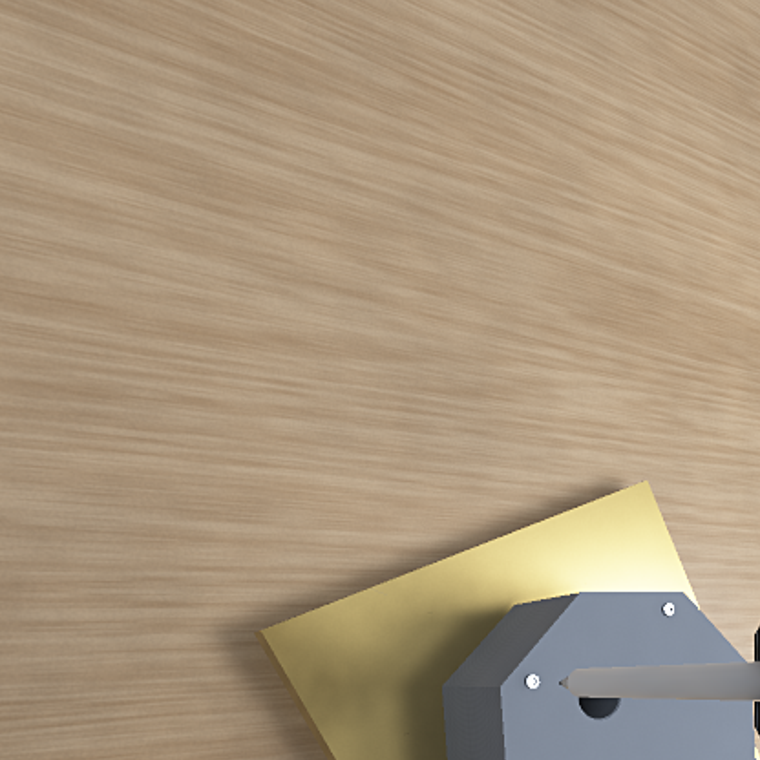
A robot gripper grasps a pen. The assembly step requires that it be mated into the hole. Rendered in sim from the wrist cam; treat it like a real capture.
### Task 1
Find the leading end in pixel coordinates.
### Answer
[560, 683]

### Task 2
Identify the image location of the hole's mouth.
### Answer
[599, 696]

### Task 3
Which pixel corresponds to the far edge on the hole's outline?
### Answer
[619, 696]

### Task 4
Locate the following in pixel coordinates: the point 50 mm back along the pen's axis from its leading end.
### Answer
[664, 682]

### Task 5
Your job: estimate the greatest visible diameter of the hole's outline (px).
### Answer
45 px

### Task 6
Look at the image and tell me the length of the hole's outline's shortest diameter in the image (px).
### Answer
41 px

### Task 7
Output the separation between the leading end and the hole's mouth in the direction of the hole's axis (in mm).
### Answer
20 mm

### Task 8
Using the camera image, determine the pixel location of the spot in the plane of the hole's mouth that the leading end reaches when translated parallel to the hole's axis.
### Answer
[529, 683]

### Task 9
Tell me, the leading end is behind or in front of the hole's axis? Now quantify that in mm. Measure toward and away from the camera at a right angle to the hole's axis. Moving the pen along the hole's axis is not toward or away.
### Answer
in front, 22 mm

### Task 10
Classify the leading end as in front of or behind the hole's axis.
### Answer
in front

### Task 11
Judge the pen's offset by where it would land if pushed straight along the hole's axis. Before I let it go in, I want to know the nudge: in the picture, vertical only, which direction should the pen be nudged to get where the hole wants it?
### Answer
Down

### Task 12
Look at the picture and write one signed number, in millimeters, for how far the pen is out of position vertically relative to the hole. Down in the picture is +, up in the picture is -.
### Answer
-4 mm

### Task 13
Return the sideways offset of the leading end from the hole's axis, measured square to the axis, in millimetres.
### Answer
22 mm

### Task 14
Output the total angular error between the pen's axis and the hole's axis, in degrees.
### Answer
0°
